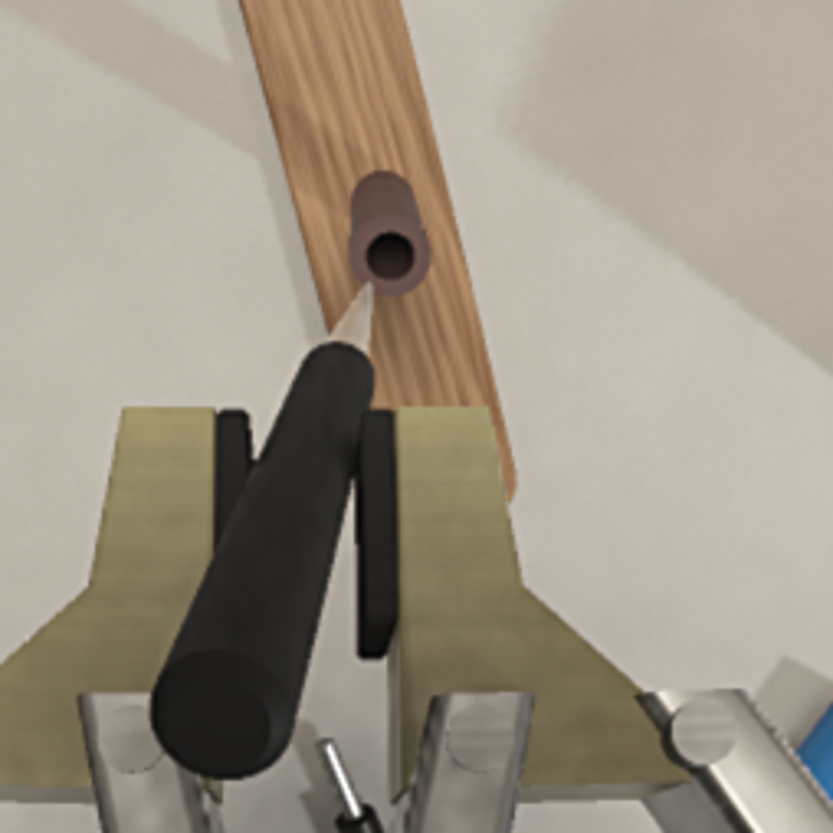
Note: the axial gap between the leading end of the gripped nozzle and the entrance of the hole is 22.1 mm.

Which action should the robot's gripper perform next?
Swing the gripped nozzle's tail end 4 degrees right, pivoting on its tip. Shift the gripped nozzle 3 mm right. Then guide it straight in.
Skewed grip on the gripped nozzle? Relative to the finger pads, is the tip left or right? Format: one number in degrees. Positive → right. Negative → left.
6
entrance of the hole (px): (390, 256)
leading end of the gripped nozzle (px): (368, 286)
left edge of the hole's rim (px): (365, 256)
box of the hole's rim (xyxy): [365, 231, 415, 280]
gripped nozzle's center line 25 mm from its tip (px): (353, 329)
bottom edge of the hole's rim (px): (390, 280)
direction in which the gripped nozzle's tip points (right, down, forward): [0.09, -0.28, 0.96]
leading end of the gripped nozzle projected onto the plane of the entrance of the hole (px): (367, 256)
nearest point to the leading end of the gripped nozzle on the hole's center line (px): (394, 286)
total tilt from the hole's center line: 4 degrees
